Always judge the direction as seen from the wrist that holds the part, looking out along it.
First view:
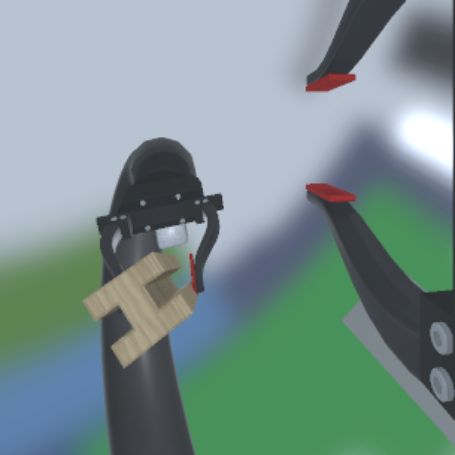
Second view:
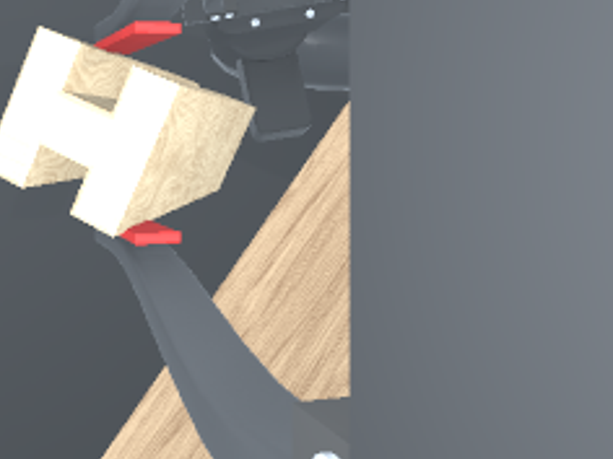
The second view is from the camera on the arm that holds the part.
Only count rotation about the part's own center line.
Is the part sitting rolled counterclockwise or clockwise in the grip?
clockwise
